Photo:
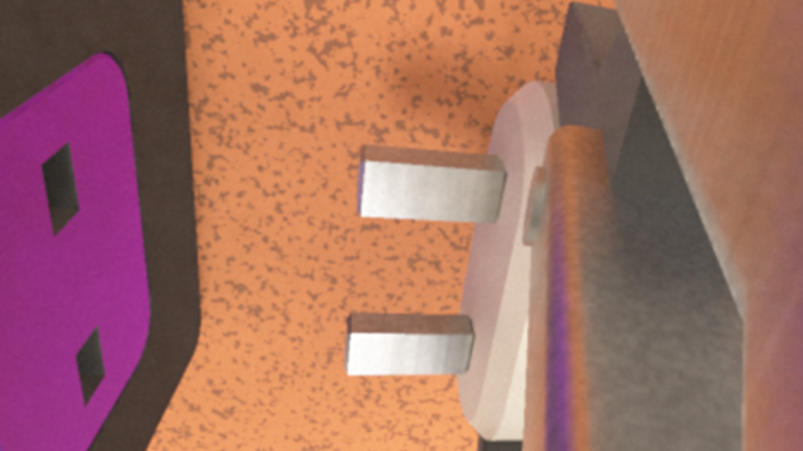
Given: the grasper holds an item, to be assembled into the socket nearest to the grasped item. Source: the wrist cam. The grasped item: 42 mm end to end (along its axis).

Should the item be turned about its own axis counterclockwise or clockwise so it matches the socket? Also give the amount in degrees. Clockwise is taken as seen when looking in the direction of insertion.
0°
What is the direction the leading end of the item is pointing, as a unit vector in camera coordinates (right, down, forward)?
[-0.96, -0.04, -0.29]
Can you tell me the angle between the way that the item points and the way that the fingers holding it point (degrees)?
103°
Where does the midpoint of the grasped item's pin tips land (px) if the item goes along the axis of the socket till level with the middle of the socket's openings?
(95, 236)
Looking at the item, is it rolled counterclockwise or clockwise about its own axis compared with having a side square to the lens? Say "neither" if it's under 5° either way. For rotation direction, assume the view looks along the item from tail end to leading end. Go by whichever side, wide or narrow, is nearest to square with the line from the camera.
counterclockwise
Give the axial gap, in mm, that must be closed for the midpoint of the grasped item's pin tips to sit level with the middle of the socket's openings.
26 mm
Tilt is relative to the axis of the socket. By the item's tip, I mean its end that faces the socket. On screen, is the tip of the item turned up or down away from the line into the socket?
down
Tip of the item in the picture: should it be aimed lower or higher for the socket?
higher
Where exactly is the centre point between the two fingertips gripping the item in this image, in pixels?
(559, 258)
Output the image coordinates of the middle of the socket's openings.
(77, 284)
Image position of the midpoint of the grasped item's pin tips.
(351, 267)
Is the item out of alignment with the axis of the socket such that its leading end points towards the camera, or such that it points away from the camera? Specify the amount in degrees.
towards, 7°
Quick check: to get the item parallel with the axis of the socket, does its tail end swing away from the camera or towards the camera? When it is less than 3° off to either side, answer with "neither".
towards
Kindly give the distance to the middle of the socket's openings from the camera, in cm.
8.6 cm
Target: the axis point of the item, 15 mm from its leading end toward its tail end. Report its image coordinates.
(483, 272)
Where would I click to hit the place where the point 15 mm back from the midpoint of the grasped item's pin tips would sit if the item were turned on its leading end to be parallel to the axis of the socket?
(484, 283)
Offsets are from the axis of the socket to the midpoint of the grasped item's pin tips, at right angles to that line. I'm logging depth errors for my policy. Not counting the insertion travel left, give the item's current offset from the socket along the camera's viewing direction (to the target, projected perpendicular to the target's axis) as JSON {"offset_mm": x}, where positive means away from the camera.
{"offset_mm": 2}
